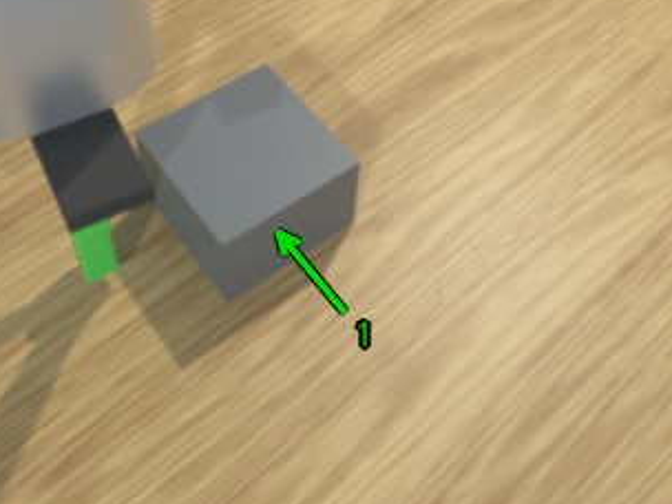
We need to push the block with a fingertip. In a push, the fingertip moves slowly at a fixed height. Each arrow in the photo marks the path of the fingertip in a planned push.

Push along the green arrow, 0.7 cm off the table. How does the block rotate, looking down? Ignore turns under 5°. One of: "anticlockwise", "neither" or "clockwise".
neither
